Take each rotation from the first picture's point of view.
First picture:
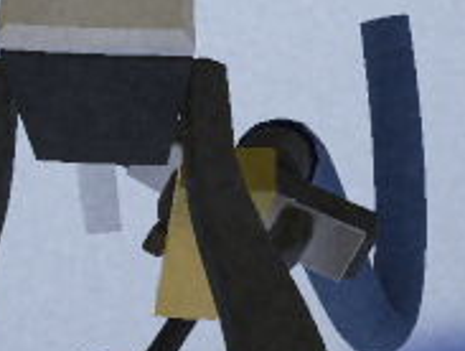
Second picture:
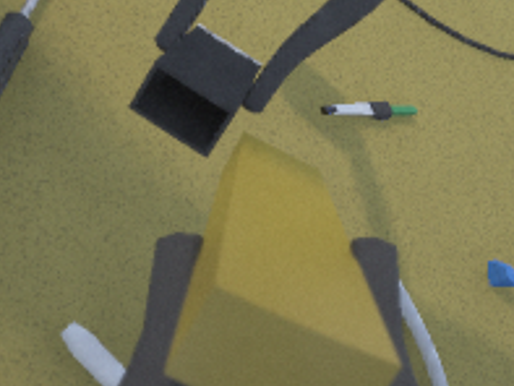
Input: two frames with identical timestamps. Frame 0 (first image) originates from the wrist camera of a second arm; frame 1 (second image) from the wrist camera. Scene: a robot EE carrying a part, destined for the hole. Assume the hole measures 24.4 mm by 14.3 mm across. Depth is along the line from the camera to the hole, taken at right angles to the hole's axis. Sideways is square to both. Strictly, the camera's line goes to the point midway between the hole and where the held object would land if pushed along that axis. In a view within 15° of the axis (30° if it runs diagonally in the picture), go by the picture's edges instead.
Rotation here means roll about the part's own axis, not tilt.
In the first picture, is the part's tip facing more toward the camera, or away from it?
toward
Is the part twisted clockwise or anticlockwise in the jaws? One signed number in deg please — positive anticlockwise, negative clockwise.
+26
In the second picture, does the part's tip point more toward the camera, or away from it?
away
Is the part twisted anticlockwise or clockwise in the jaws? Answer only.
anticlockwise
